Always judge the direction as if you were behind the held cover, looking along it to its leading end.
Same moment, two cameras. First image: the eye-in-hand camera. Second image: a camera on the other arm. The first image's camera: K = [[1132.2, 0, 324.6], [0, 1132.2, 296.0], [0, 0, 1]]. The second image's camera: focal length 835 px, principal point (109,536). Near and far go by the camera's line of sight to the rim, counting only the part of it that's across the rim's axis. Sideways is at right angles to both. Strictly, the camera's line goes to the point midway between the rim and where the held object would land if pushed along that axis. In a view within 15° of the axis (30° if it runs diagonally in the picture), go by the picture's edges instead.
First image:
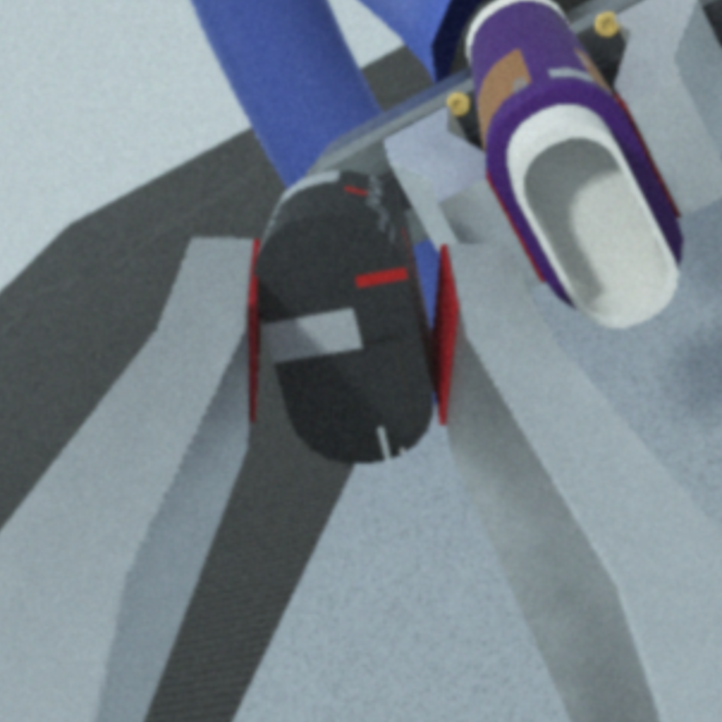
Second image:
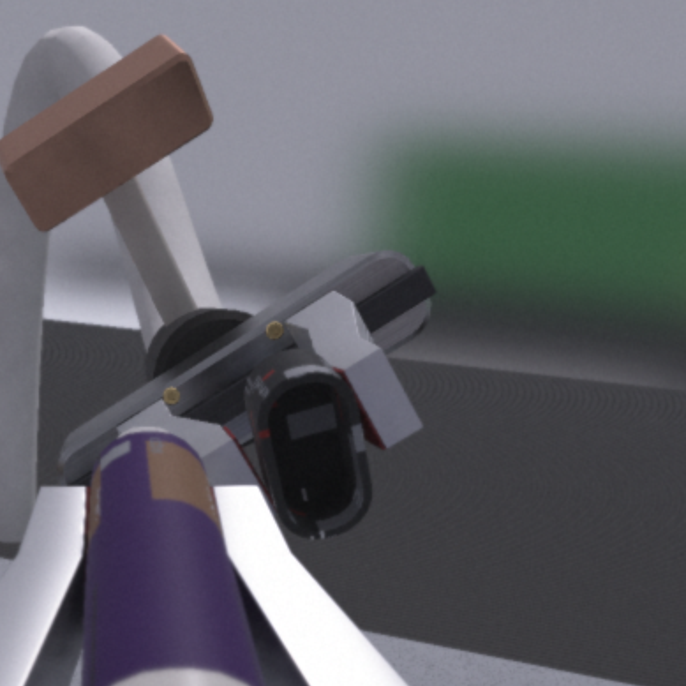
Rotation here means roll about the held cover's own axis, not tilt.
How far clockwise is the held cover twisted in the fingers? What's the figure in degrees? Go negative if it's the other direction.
-15

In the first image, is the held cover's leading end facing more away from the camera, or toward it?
Away
